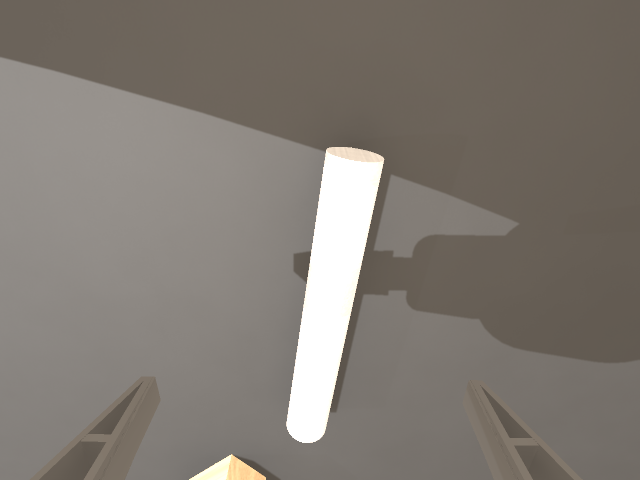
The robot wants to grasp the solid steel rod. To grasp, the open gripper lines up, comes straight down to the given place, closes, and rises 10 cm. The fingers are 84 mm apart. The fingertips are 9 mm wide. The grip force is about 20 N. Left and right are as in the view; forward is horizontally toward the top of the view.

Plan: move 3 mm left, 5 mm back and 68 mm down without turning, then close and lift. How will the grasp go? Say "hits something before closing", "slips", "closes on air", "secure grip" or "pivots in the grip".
secure grip

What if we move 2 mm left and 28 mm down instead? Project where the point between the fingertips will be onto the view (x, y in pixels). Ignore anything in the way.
(308, 323)

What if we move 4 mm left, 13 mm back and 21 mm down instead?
(300, 368)
